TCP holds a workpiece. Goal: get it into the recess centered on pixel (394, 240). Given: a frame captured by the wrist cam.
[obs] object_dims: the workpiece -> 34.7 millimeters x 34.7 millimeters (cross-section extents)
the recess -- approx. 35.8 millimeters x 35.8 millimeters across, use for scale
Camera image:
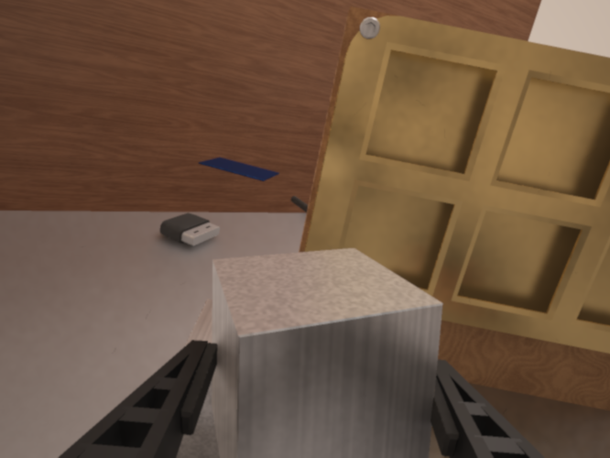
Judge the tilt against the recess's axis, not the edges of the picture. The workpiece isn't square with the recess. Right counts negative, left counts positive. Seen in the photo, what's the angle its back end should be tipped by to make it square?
24°
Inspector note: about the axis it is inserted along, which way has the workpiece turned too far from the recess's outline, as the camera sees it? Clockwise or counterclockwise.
counterclockwise
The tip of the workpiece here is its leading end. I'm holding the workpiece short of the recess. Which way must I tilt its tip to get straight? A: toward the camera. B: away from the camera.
A
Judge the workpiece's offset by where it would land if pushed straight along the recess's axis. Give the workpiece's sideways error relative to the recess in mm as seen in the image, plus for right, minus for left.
-35.3 mm
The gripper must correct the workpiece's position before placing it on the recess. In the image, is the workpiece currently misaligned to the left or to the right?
To the left
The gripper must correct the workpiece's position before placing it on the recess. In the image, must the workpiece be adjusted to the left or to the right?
To the right
